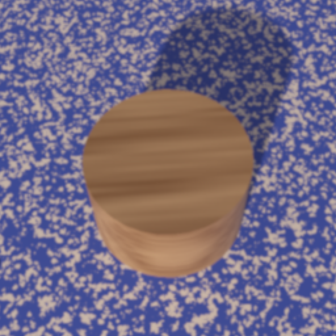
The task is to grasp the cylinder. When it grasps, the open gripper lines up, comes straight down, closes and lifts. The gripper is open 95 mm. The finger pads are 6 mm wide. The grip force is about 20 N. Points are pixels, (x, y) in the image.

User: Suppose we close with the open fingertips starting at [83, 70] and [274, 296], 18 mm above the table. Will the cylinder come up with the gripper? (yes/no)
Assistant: yes
